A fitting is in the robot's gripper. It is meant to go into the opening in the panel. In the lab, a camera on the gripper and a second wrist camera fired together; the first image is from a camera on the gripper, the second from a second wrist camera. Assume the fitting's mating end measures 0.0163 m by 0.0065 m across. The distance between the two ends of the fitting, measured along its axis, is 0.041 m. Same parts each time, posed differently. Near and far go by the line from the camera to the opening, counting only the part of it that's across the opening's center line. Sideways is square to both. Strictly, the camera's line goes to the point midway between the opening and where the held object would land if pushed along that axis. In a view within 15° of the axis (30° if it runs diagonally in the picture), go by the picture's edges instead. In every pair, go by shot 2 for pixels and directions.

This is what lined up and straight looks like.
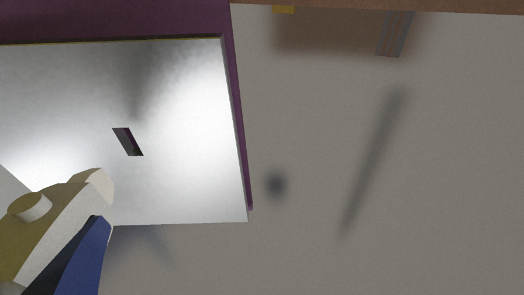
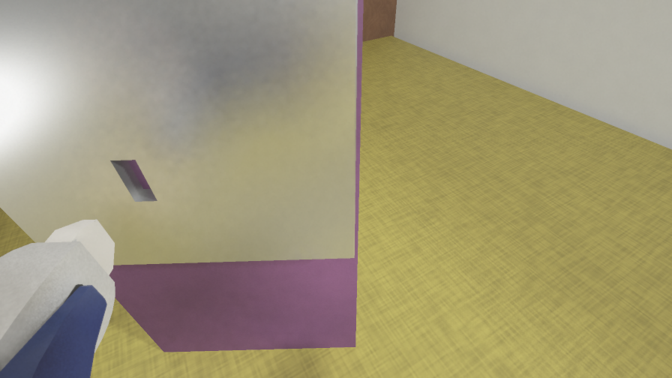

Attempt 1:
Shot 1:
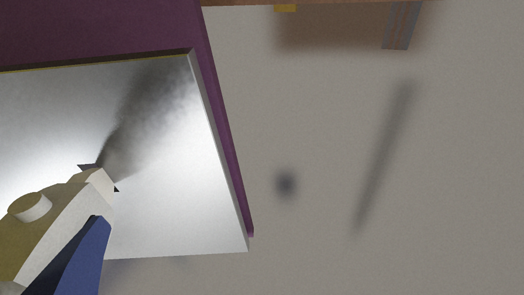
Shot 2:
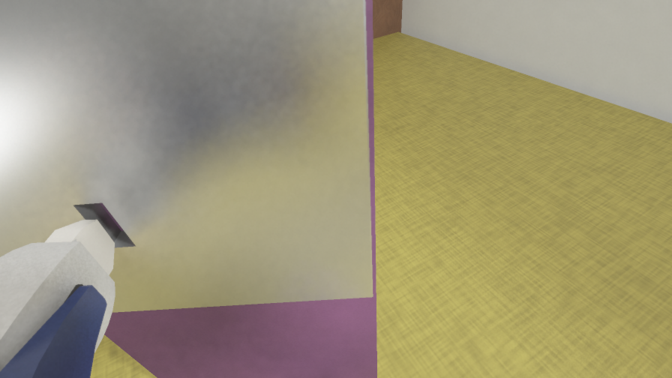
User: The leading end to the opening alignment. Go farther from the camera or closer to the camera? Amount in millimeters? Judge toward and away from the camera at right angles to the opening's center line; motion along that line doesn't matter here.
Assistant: 3.2 mm closer
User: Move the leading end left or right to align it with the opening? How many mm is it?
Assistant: 0.7 mm right

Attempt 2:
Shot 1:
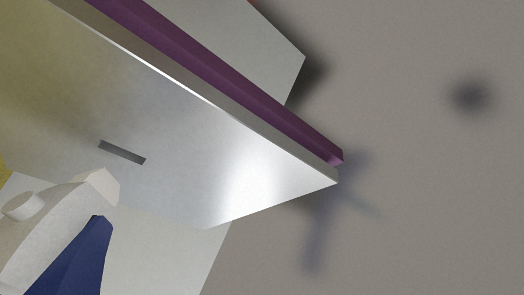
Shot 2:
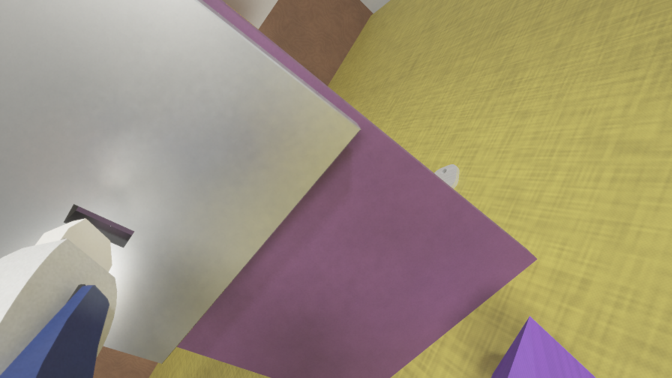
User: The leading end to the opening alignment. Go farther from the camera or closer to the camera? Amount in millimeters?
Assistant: 5.8 mm farther
